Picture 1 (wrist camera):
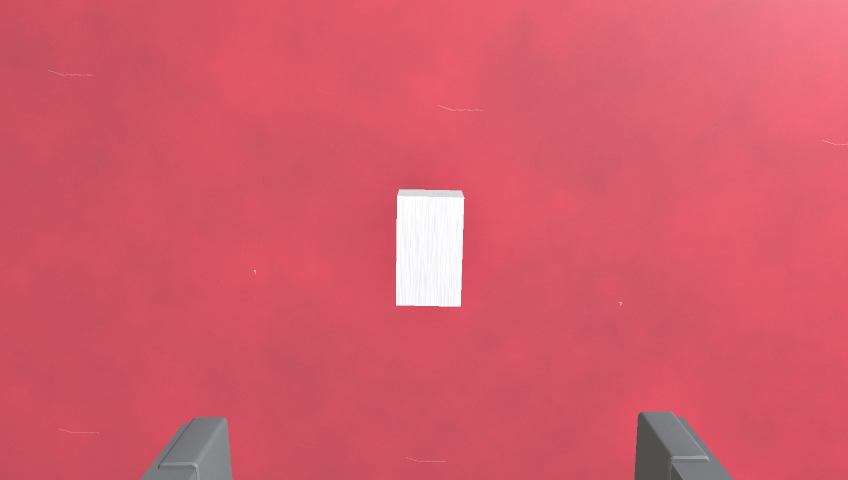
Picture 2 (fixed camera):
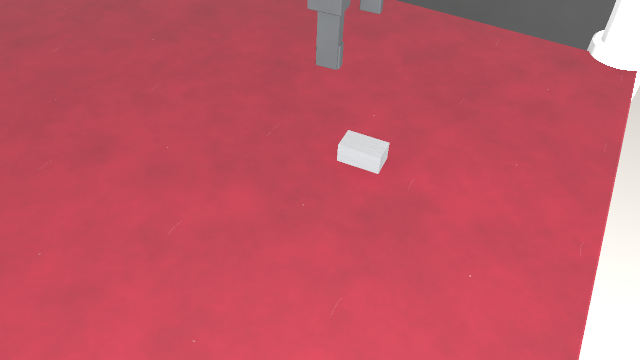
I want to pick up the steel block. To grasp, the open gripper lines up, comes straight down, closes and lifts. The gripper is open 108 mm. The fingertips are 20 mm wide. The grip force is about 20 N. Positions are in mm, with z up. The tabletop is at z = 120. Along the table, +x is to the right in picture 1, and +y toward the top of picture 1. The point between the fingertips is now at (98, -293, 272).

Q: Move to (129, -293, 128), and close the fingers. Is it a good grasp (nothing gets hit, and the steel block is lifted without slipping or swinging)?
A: No.

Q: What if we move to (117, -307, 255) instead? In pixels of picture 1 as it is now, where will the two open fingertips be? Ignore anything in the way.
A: (314, 467) and (679, 463)

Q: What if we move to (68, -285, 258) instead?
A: (140, 401) and (518, 396)

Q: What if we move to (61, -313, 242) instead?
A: (148, 463) and (486, 458)

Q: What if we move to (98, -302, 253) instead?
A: (251, 447) and (613, 442)
